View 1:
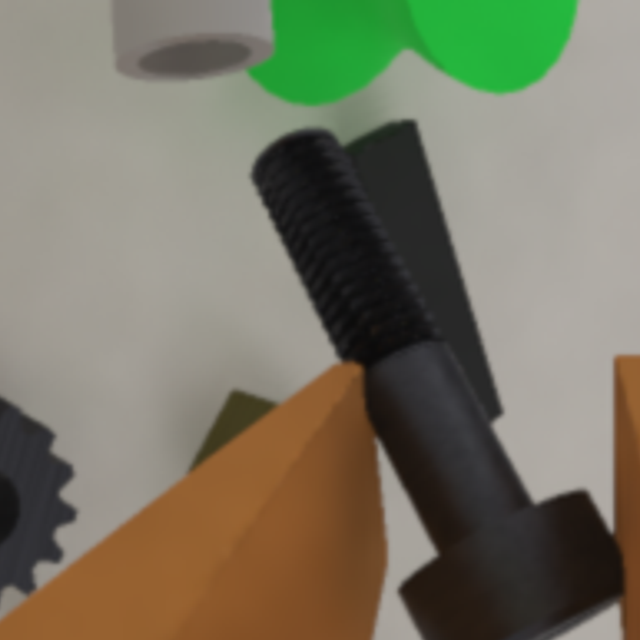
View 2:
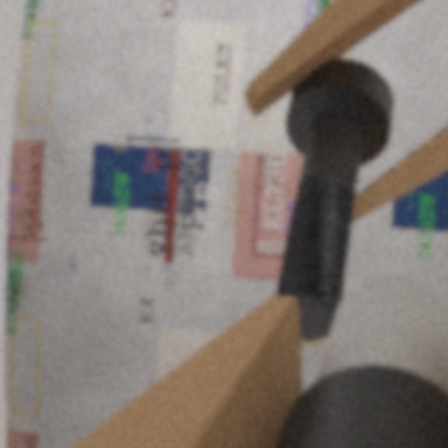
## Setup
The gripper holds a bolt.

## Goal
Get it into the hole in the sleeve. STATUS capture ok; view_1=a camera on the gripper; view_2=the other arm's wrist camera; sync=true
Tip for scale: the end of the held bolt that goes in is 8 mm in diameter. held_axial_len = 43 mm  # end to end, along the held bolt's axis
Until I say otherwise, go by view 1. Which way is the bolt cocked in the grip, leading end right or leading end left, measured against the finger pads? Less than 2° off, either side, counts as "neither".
Left
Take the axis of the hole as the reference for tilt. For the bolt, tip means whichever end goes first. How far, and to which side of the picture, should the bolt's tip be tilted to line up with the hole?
16° to the right
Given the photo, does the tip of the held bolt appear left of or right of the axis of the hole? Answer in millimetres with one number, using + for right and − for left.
+7
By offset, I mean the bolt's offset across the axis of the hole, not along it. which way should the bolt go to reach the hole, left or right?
left
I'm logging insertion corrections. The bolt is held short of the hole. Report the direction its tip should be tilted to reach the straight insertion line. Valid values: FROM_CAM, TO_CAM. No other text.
TO_CAM
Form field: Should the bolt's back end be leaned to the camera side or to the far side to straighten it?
The back end should be leaned 24° to the far side.
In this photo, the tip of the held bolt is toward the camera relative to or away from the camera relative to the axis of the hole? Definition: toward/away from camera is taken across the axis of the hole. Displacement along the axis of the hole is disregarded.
Away
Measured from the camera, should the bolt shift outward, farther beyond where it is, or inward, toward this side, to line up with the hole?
Inward
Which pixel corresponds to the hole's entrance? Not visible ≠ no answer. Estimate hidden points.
(194, 58)
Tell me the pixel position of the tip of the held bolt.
(293, 157)
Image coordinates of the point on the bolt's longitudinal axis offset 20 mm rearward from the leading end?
(398, 362)
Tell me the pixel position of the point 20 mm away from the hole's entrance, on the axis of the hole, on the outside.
(222, 324)
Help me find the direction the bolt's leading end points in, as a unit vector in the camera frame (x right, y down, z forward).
[-0.47, -0.83, 0.29]
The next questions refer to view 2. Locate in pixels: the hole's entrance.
(392, 328)
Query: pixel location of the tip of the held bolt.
(304, 321)
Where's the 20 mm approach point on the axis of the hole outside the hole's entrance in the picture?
(400, 268)
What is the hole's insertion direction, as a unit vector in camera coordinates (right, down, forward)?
[0.00, 0.33, -0.95]
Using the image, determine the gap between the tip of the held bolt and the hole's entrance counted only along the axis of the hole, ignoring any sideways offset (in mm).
7 mm
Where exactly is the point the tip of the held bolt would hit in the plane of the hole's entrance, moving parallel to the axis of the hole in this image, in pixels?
(295, 345)
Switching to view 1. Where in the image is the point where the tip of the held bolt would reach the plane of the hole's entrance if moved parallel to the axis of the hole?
(285, 75)
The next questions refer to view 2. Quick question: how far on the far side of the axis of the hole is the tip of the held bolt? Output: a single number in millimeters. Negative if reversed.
+5
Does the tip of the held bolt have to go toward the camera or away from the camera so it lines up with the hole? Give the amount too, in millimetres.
Toward, 5 mm
